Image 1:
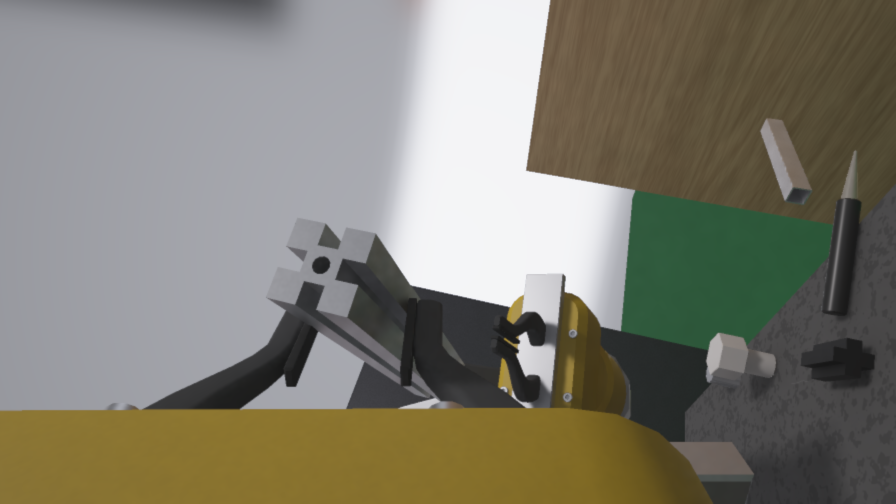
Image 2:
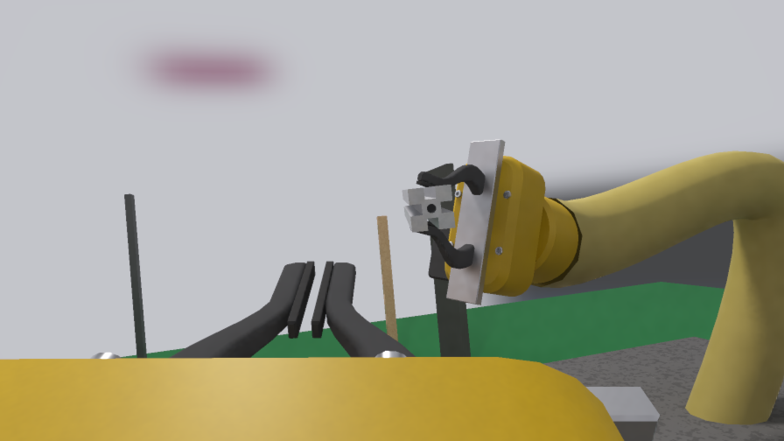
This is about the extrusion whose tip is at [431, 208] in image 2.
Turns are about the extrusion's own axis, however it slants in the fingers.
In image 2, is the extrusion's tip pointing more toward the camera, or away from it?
toward

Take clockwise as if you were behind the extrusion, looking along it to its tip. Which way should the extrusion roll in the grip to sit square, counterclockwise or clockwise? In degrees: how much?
16° counterclockwise

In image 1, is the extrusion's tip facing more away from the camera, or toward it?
away
